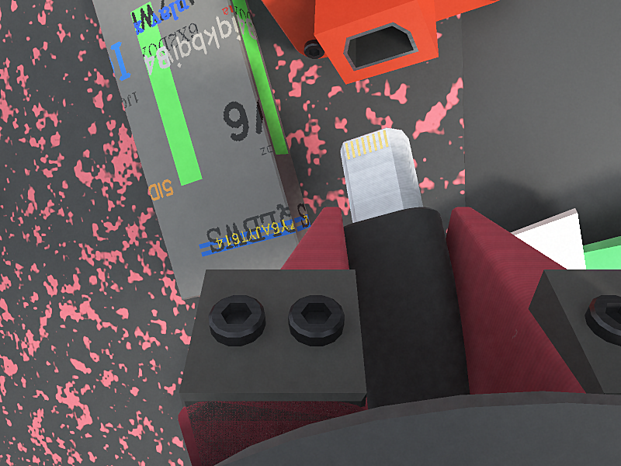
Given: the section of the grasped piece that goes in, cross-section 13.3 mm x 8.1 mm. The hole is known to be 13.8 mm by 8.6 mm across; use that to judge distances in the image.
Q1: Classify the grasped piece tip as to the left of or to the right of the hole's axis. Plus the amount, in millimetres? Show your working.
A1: Tip at (371, 141), hole at (377, 46)
Gap along the axis ≈ 25.0 mm
Pushed straight in, it lands at (370, 45)
Its miss has a component of 7.6 px left
Scale that way ≈ 4.57 px/mm
Offset = 7.6 / 4.57 = 1.7 mm
Answer: left, 1.7 mm
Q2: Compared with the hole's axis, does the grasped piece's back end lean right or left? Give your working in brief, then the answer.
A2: Tip at (371, 141)
30 mm back along its center line: (399, 287)
If it were straight, that would be at (373, 282)
The difference has a component of 26.6 px right
At about 5.54 px/mm, that's 26.6 / 5.54 = 4.8 mm
Its back end leans asin(4.8 / 30) = 9° that way, so its tip points left
Answer: right
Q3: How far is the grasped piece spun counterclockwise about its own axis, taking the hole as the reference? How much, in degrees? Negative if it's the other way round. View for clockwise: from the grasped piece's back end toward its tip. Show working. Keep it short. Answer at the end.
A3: Across its tip, its midline runs from (341, 151) to (402, 130)
Matched to the hole, that would run from (341, 151) to (402, 130)
So it's rolled about 0°
Answer: 0
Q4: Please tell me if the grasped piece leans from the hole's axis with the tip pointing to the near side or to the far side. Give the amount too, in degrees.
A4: near side, 10°
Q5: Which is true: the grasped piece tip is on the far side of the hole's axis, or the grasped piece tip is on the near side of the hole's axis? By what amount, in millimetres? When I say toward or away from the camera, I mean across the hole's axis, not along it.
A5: near side, 0.3 mm
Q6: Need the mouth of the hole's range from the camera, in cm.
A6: 12.4 cm
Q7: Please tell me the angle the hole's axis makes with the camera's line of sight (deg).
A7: 46°
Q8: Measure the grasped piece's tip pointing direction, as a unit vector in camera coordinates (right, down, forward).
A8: [-0.15, -0.96, 0.26]
